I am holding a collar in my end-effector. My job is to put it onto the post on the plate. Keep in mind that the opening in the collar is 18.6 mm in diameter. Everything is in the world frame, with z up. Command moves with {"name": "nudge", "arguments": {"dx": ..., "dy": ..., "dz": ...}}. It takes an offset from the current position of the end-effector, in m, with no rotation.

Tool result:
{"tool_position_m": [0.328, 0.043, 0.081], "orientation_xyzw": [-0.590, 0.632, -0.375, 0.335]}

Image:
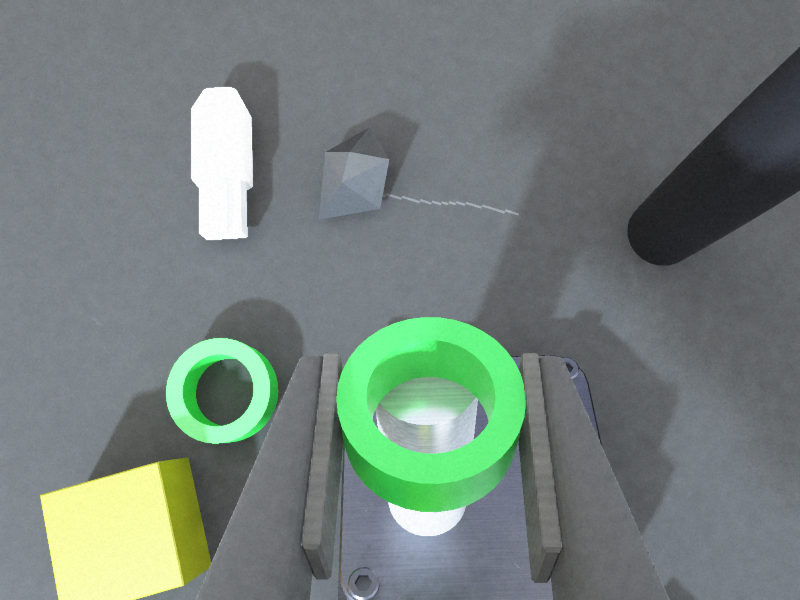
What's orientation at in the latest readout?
[-0.590, 0.632, -0.375, 0.335]
